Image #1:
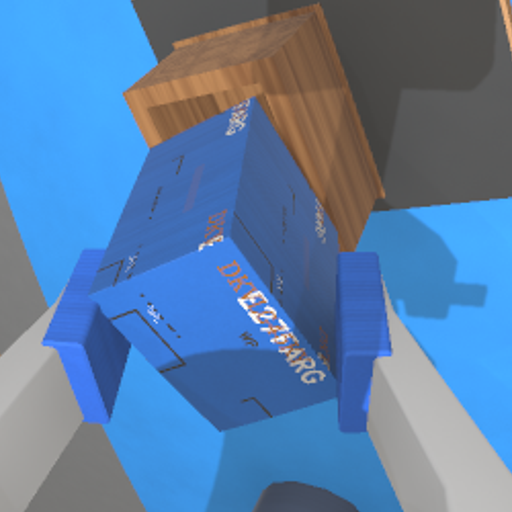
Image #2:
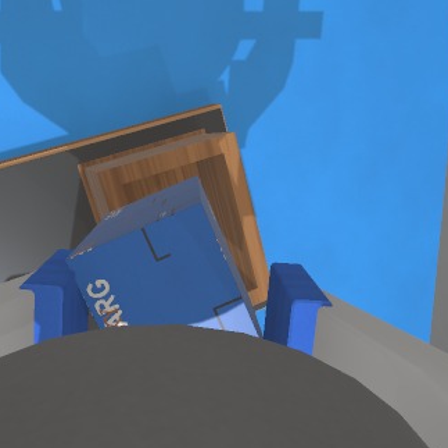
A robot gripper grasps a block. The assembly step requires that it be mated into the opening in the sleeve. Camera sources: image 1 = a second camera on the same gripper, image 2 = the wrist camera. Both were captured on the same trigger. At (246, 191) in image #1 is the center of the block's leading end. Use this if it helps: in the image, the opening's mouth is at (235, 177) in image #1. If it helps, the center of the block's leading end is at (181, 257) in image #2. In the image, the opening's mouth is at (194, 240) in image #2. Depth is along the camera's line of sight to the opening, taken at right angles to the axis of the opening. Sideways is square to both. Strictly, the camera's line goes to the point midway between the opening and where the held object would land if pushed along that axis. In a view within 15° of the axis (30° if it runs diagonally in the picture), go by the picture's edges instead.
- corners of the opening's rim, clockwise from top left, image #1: (146, 108), (260, 82), (325, 245), (217, 252)
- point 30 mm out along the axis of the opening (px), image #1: (191, 237)
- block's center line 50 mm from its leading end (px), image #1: (228, 313)
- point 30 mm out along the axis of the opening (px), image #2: (224, 255)
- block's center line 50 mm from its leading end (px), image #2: (177, 307)
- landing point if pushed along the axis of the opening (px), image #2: (172, 251)
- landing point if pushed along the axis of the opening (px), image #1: (260, 170)
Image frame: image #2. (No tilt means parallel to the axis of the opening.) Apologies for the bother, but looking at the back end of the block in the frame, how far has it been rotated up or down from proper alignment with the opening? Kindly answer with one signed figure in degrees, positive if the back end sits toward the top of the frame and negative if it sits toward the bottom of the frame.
-12°
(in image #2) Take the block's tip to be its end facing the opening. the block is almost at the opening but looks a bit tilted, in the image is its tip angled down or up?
its tip is angled up.
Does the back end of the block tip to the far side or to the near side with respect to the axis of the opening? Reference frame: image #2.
near side
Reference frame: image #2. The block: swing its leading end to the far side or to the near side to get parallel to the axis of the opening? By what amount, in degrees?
near side, 15 deg
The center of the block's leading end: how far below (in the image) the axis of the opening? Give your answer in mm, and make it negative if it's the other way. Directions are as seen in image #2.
7.9
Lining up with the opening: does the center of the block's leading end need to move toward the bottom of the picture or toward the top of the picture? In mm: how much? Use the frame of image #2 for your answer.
up, 7.9 mm
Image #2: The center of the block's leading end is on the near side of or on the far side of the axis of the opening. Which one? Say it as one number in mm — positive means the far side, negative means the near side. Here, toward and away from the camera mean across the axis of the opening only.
-5.3
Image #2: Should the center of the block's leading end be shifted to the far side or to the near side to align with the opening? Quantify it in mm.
far side, 5.3 mm
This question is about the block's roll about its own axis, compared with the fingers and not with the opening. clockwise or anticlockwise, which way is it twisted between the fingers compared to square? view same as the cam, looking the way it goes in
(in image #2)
anticlockwise
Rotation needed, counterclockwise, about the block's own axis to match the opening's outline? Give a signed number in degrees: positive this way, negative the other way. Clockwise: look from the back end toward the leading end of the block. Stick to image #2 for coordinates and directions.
-8
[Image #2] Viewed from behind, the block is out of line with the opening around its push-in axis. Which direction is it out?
Counterclockwise
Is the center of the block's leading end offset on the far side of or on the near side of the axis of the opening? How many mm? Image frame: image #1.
near side, 8.1 mm
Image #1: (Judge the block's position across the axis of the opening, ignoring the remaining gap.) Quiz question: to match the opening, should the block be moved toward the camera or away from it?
Away from it
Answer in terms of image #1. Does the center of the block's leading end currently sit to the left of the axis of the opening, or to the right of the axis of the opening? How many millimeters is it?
right, 4.9 mm
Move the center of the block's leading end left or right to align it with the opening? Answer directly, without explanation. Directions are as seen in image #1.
left
